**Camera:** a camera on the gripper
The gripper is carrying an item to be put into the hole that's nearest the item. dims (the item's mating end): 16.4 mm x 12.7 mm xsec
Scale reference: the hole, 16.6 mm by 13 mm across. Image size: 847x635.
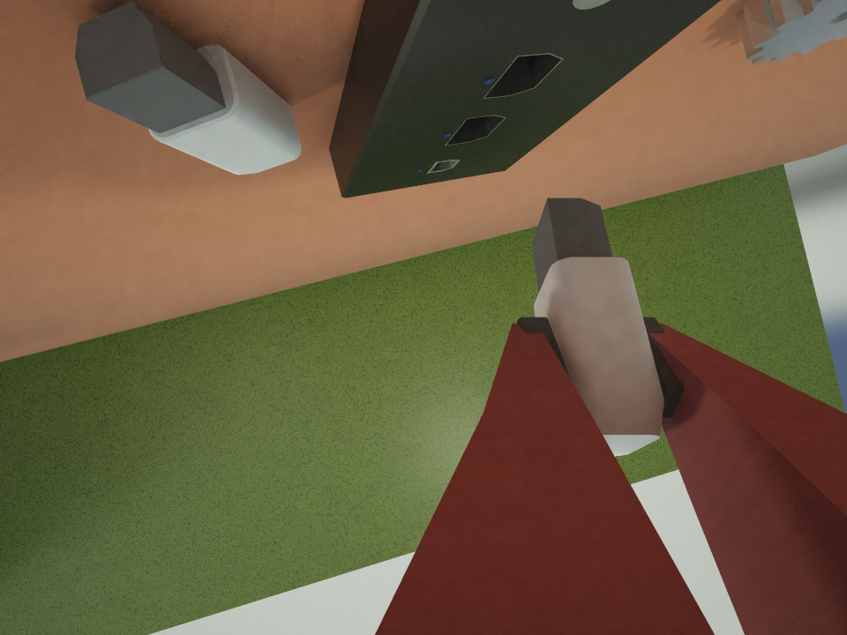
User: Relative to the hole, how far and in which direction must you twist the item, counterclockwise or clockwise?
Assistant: Twist it 14.2° clockwise.
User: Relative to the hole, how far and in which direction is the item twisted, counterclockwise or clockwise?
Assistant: It's twisted 14.2° counterclockwise.
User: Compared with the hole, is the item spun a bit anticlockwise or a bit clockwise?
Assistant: anticlockwise
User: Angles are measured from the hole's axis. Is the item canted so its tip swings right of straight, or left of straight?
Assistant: Right
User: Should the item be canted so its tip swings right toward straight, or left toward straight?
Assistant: Left
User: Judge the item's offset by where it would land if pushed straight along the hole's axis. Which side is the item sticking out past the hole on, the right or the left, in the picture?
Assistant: right
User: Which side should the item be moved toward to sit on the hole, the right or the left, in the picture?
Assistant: left
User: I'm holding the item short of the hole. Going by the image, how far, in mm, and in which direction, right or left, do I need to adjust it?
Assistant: 0.9 mm, left
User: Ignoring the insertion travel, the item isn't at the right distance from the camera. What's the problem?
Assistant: It's too far from the camera.
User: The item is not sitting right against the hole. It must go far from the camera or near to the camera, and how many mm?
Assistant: Near to the camera, by 3.2 mm.
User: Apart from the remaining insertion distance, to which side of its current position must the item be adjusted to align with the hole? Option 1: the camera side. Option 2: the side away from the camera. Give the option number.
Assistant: 1
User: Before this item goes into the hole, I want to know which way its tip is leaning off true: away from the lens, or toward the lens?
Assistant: Away from the lens
